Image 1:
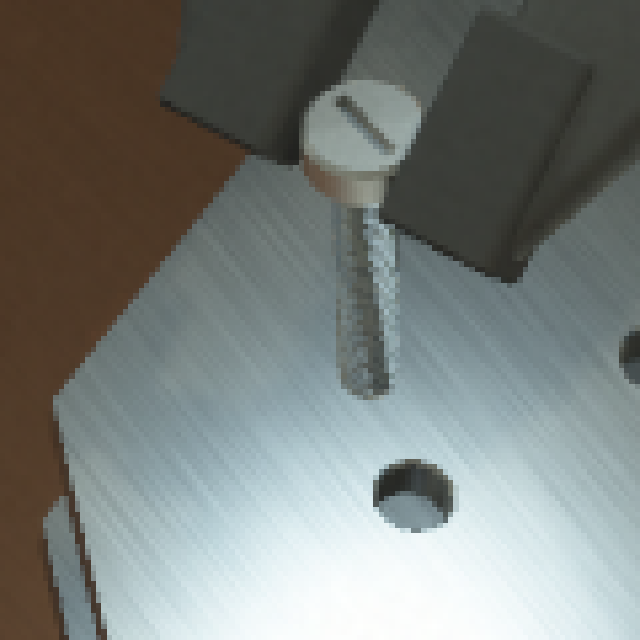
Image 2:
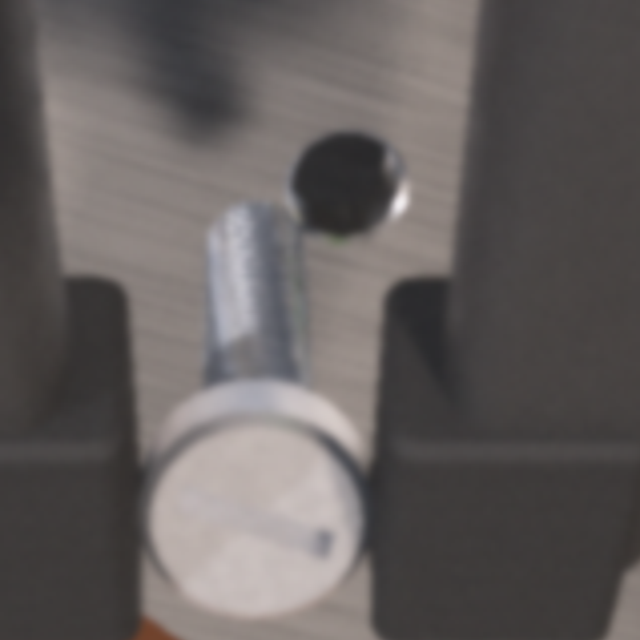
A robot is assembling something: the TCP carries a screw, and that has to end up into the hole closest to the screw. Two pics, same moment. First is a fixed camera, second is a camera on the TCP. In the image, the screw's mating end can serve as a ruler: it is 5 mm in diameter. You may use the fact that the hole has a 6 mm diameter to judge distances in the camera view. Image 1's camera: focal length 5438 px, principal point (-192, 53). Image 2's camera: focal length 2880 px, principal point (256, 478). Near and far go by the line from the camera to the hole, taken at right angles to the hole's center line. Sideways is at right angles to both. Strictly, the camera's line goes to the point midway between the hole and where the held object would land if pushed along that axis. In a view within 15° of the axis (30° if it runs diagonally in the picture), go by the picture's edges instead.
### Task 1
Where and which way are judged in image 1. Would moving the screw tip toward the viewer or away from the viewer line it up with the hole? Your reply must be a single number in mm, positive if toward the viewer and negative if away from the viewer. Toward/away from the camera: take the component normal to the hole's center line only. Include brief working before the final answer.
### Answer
Image 1: tip at (369, 375), hole at (414, 495)
Image 2: tip at (256, 244), hole at (346, 187)
Let g be the gap along the axis, d the offset away from image 1's camera, and s the offset to the right in image 1
s ≈ -5.1 mm
In image 1 it looks 8.4 mm out along the axis: 0.52 g + 0.85 d + 0.01 s = 8.4
In image 2 it looks 0.7 mm out along the axis: 0.39 g - 0.92 d - 0.03 s = 0.7
Solving: g = 10.2 mm, d = 3.7 mm
Answer: +3.7

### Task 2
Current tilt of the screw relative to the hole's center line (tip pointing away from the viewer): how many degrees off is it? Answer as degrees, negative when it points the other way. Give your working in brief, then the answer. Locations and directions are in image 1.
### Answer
Tip at (369, 375)
30 mm back along its center line: (364, 128)
If it were straight, that would be at (407, 156)
The difference has a component of 21.2 px away from the viewer
At about 11.28 px/mm, that's 21.2 / 11.28 = 1.9 mm
Its tail end leans asin(1.9 / 30) = 4° that way, so its tip points toward the viewer
Answer: -4
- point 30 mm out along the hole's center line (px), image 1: (455, 287)
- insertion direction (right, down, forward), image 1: [-0.01, 0.58, 0.82]
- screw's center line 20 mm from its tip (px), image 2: (256, 413)
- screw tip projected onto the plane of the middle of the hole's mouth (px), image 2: (231, 172)
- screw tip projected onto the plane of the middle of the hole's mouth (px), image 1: (357, 443)
